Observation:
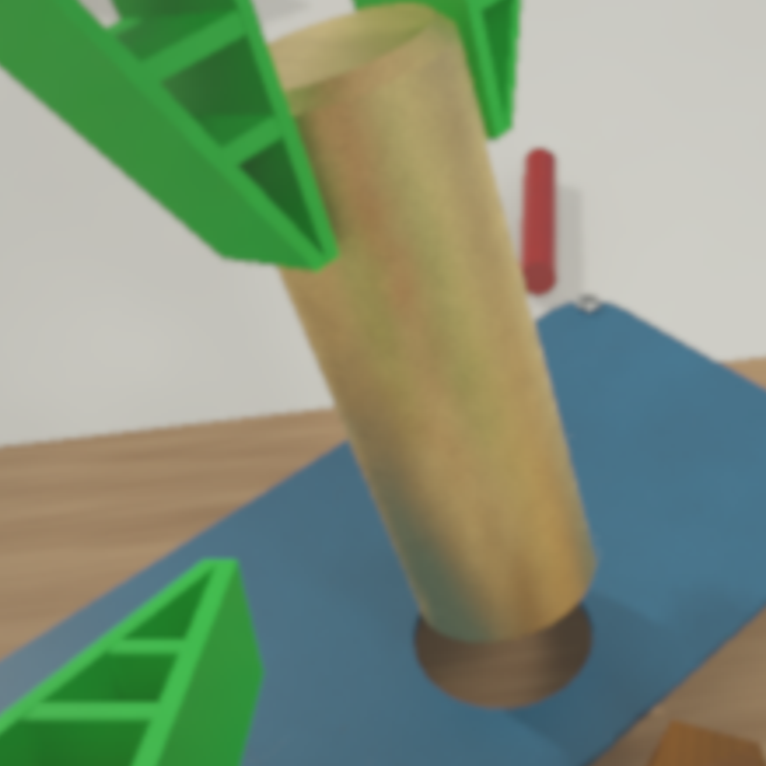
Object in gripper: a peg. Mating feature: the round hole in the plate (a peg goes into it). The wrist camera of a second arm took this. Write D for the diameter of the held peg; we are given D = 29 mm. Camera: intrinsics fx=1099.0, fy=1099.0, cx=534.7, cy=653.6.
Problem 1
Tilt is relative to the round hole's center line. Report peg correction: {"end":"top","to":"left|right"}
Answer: {"end":"top","to":"right"}
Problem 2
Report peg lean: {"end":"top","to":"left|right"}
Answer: {"end":"top","to":"left"}
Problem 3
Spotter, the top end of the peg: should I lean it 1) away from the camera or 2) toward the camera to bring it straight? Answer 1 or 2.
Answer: 2
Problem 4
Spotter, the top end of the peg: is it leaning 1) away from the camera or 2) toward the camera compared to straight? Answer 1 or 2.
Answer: 1
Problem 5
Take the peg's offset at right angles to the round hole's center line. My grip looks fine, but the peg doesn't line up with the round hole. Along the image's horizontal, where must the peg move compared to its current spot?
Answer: To the left of it.
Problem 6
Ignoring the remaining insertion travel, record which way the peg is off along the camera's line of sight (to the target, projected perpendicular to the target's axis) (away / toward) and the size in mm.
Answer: Away, 1.9 mm
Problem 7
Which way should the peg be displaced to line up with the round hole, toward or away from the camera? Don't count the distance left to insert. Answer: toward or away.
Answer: toward
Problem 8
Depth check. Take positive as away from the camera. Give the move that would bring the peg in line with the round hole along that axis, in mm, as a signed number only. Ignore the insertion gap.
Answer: -1.9
